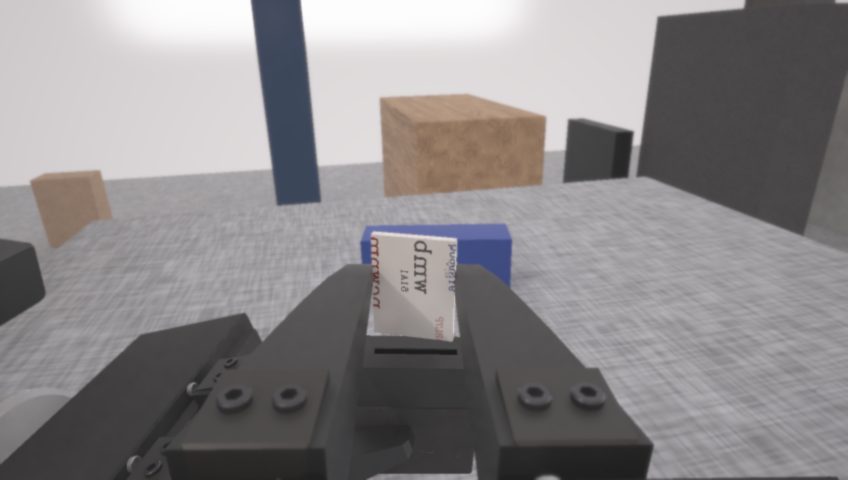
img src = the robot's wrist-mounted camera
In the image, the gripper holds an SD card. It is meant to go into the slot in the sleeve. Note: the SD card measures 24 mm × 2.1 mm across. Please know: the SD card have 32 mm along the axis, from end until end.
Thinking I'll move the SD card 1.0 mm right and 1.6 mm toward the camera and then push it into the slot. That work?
Not yet. Twist the SD card 14° counterclockwise, as seen from its back end. Then make that move, and slide it straight in.
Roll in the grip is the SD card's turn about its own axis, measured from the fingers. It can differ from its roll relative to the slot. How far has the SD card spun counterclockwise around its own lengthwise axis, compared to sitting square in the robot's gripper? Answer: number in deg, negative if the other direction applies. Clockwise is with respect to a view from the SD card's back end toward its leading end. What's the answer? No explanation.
-13
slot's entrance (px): (416, 351)
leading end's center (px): (413, 335)
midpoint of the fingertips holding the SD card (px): (413, 271)
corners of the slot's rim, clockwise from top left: (375, 348), (456, 349), (457, 354), (374, 353)
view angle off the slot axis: 56°
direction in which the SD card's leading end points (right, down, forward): [-0.01, 0.93, 0.36]
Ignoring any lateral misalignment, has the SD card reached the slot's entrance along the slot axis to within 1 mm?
no
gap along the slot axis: 4.5 mm
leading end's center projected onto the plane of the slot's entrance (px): (412, 348)
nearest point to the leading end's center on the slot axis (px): (416, 338)
